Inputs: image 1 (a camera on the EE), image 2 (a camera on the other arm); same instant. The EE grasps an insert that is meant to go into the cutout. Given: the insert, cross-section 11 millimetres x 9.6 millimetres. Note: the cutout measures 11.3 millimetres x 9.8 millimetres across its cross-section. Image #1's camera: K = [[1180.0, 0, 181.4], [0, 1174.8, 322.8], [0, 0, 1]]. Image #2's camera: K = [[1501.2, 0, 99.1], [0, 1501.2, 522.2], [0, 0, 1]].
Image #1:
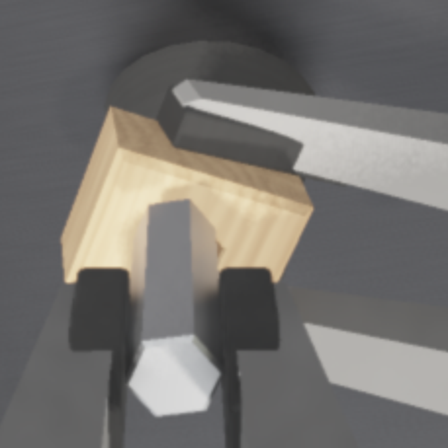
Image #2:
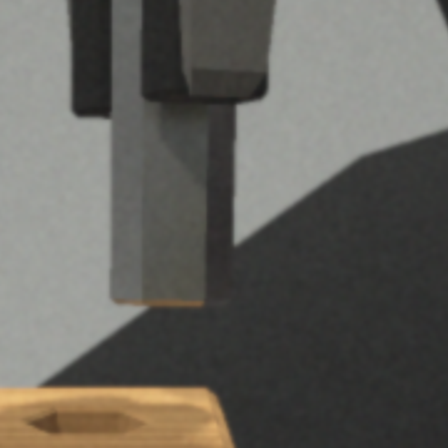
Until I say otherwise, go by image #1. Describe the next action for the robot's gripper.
Swing the insert's tail end 6° right and 4° farther from the camera, pivoting on its tip. Shift the insert 1 mm right and 9 mm farther from the camera. Then push it straight in.
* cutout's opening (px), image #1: x=185, y=256
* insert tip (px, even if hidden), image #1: x=174, y=232
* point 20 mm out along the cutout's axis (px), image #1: x=204, y=331
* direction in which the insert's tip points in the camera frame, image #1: [-0.01, -0.49, 0.87]
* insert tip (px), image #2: x=170, y=304
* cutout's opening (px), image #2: x=87, y=420
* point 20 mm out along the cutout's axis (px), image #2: x=86, y=189
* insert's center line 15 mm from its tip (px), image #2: x=173, y=133
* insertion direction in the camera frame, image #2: [0.00, 0.95, 0.30]
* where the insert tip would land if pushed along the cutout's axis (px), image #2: x=169, y=405
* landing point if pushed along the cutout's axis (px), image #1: x=166, y=200

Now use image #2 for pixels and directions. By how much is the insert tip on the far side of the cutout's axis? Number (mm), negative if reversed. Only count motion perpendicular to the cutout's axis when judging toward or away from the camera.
6

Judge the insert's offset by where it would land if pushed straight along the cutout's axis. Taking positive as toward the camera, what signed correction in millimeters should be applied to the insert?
+6 mm
